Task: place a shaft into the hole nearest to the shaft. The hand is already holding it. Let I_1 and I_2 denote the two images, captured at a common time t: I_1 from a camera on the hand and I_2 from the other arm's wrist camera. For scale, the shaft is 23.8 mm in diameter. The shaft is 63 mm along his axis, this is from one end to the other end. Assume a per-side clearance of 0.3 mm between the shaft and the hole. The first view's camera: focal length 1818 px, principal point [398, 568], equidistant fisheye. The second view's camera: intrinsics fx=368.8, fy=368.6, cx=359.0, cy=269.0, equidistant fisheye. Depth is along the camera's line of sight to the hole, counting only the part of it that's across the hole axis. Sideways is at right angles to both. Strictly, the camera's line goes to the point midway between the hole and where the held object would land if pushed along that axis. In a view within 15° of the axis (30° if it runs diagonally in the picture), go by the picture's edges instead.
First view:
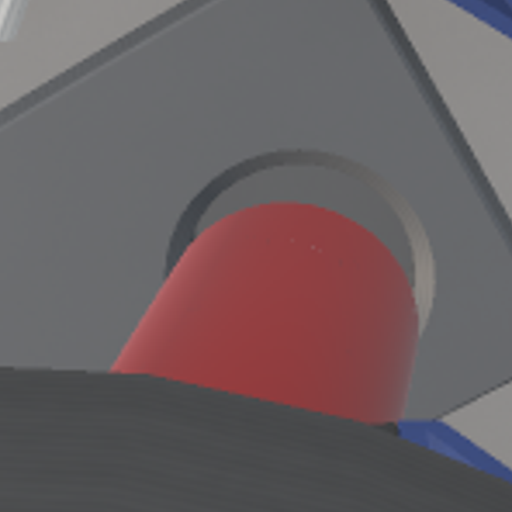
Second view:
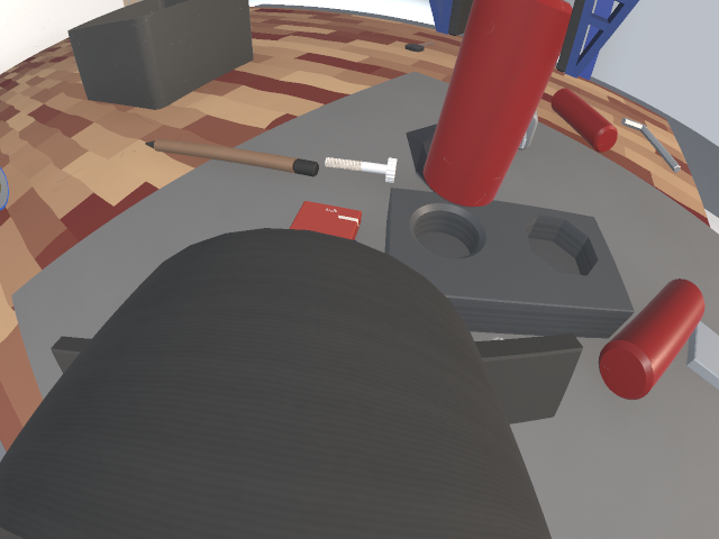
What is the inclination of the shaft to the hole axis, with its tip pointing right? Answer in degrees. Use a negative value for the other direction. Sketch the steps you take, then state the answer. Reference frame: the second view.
Tip at [458, 185]
50 mm back along its center line: [514, 35]
If it were straight, that would be at [495, 28]
The difference has a component of 19.9 px right
At about 4.11 px/mm, that's 19.9 / 4.11 = 4.8 mm
Its tail end leans asin(4.8 / 50) = 6° that way, so its tip points left
Final answer: -6

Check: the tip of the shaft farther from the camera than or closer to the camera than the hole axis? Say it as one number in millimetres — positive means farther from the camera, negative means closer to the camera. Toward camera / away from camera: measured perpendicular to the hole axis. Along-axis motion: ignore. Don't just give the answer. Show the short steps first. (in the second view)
The second view: tip at [458, 185], hole at [448, 228]
The first view: tip at [292, 319], hole at [299, 281]
Let g be the gap along the axis, d the offset away from the second view's camera, and s the offset to the right in the second view
s ≈ -0.8 mm
In the second view it looks 14.1 mm out along the axis: 0.75 g + 0.66 d = 14.1
In the first view it looks 3.6 mm out along the axis: 0.3 g + 0.89 d + 0.34 s = 3.6
Solving: g = 21.3 mm, d = -2.8 mm
Final answer: -2.8

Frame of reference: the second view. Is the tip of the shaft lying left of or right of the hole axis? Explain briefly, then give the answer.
Tip at [458, 185], hole at [448, 228]
Gap along the axis ≈ 21.2 mm
Pushed straight in, it lands at [444, 233]
Its miss has a component of 2.3 px left
Scale that way ≈ 2.82 px/mm
Offset = 2.3 / 2.82 = 0.8 mm
Final answer: Left
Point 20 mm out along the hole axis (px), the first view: [292, 344]
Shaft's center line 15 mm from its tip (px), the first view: [269, 377]
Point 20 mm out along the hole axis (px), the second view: [461, 184]
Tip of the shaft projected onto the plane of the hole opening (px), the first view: [300, 254]
